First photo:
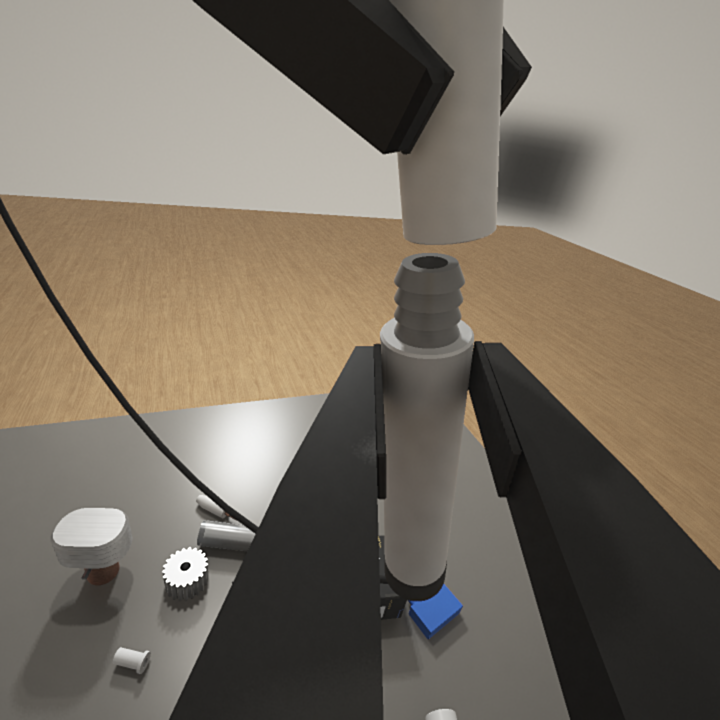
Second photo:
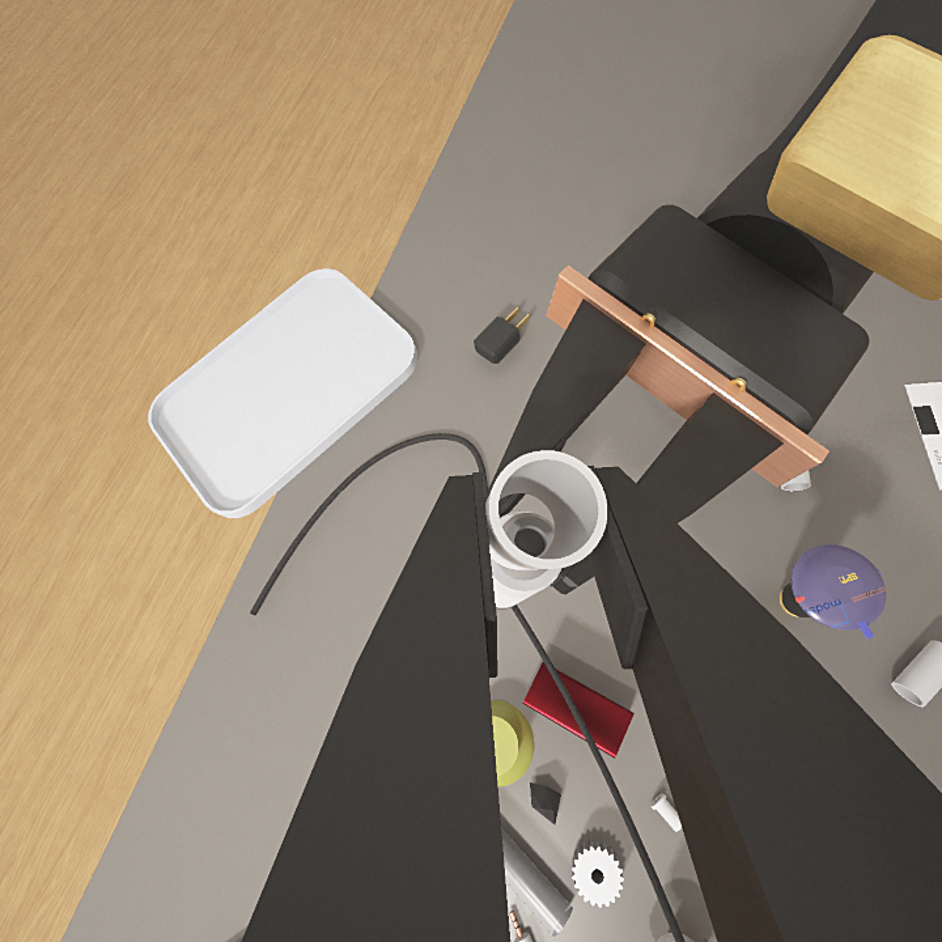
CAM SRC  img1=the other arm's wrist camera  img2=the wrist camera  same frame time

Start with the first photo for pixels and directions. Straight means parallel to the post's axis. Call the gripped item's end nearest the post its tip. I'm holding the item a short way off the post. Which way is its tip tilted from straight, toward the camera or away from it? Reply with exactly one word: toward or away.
toward

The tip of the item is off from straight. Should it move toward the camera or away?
away

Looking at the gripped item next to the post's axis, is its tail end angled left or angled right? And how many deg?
Left, 5.4°

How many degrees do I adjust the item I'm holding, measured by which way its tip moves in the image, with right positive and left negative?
-5.4°

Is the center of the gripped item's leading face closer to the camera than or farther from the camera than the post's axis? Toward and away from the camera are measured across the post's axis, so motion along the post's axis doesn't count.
Farther

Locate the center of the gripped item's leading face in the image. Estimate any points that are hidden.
(448, 232)

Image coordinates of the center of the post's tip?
(429, 262)

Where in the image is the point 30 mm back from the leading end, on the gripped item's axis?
(444, 57)

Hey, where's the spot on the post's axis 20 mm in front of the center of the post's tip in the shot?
(435, 160)

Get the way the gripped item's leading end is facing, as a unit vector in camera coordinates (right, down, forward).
[0.13, 0.86, 0.49]

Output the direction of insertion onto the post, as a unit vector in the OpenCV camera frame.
[0.05, 0.83, 0.55]

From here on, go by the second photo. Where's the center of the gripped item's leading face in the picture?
(519, 527)

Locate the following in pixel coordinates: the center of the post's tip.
(530, 541)

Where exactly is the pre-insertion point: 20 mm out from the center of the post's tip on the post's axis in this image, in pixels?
(541, 525)

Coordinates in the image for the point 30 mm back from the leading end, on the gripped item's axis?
(540, 514)

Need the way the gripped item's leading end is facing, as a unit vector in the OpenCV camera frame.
[-0.03, 0.18, 0.98]

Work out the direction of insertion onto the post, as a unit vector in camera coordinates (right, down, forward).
[-0.01, 0.28, 0.96]

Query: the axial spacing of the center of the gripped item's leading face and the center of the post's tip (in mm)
6 mm

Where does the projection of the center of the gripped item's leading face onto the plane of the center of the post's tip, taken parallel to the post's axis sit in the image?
(517, 532)

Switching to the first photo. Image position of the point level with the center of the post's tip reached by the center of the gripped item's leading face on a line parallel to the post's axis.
(446, 260)

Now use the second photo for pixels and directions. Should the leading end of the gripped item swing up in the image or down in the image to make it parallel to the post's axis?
Down

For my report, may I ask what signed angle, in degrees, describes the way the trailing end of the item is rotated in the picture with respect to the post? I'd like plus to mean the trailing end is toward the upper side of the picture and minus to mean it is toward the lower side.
-5.9°

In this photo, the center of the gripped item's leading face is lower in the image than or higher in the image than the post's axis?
Higher
